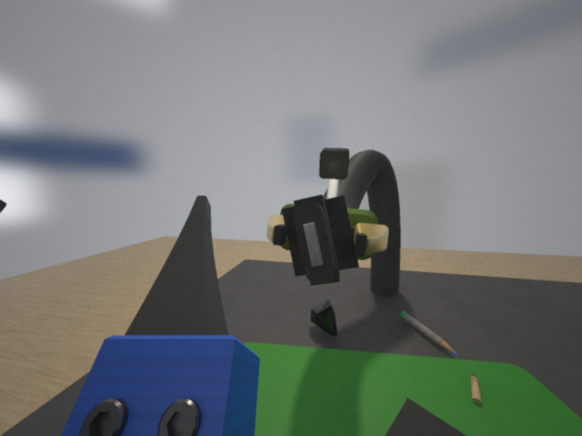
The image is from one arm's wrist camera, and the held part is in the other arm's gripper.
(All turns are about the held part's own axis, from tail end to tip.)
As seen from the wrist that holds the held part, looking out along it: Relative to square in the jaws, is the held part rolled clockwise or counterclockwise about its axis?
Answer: clockwise
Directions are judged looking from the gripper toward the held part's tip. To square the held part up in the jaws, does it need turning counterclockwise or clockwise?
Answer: counterclockwise
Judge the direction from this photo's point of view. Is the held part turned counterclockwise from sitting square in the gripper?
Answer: yes
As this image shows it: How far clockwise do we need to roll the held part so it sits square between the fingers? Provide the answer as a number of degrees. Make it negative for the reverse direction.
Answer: 17
